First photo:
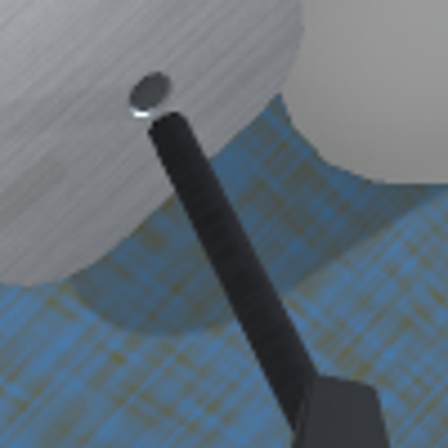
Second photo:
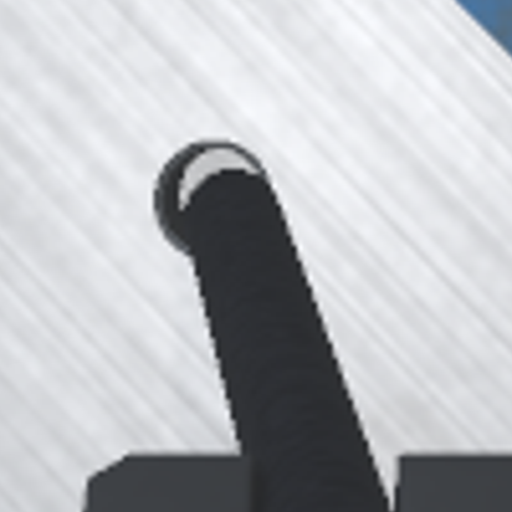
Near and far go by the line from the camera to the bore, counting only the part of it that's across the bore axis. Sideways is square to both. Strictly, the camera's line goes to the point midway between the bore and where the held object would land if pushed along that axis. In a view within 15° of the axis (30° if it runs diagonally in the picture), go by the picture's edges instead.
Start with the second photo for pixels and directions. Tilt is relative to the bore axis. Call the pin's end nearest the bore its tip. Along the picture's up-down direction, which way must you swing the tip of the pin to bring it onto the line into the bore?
Downward
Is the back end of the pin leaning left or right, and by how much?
Right, 5°
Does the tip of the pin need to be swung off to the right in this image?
Yes.
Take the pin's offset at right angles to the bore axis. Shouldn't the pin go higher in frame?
Yes
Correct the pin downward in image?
No
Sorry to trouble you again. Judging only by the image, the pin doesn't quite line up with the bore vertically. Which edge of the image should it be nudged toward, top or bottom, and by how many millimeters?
Top, 0.6 mm
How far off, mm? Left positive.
-0.9 mm
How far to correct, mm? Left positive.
0.9 mm
